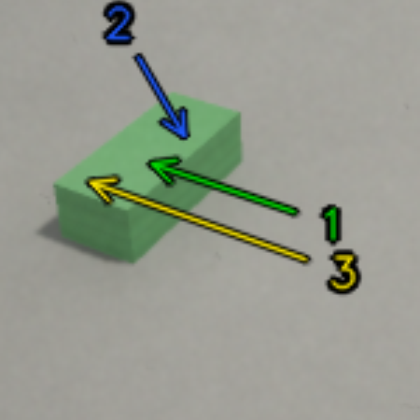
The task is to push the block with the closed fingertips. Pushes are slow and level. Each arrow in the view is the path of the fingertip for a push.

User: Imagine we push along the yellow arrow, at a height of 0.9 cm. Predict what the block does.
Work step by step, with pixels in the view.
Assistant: The push goes from (306, 259) to (91, 182).
In the view, it goes mostly left.
The center of mass is at (154, 171).
The push's line passes below the center of mass.
Pushing left, below the center of mass, turns it clockwise.
Answer: It slides, and turns clockwise by about 50° (seen from above).
